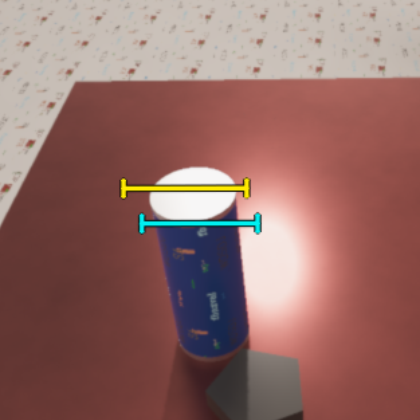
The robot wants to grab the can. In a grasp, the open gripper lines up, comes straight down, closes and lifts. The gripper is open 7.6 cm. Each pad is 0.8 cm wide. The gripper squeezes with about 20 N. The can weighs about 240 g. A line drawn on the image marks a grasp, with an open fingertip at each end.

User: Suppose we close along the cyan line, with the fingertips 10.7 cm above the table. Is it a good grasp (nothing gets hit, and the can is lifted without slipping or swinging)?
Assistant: Yes
